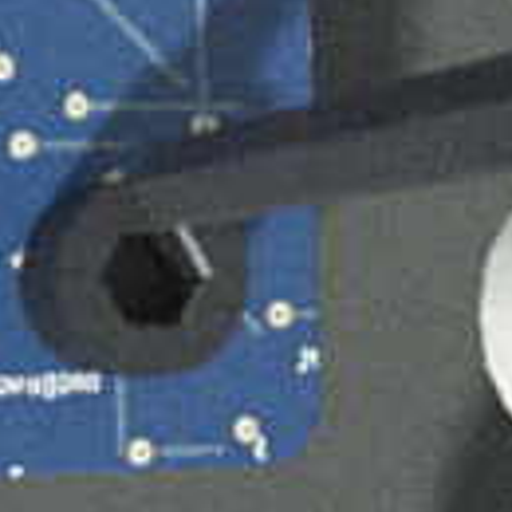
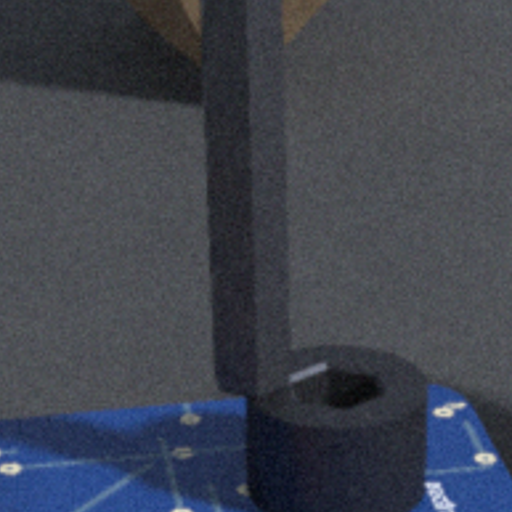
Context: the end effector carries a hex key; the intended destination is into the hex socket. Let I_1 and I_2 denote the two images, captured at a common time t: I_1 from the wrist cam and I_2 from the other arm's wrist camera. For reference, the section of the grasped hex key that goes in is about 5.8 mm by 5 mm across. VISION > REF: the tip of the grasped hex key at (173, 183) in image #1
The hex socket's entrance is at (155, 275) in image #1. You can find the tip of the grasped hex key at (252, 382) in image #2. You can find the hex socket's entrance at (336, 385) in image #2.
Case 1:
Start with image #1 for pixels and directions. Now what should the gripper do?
Shift the hex key 0.55 cm toward the bottom of the picture and 0.18 cm toward the viewer. Then push it straight in.
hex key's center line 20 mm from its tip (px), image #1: (313, 154)
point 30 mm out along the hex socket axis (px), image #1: (379, 258)
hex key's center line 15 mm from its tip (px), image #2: (246, 180)
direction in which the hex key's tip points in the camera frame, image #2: [0.02, 0.90, 0.44]
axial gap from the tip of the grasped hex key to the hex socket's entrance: 0.02 cm
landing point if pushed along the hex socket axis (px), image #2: (252, 384)
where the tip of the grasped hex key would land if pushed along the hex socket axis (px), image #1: (172, 184)
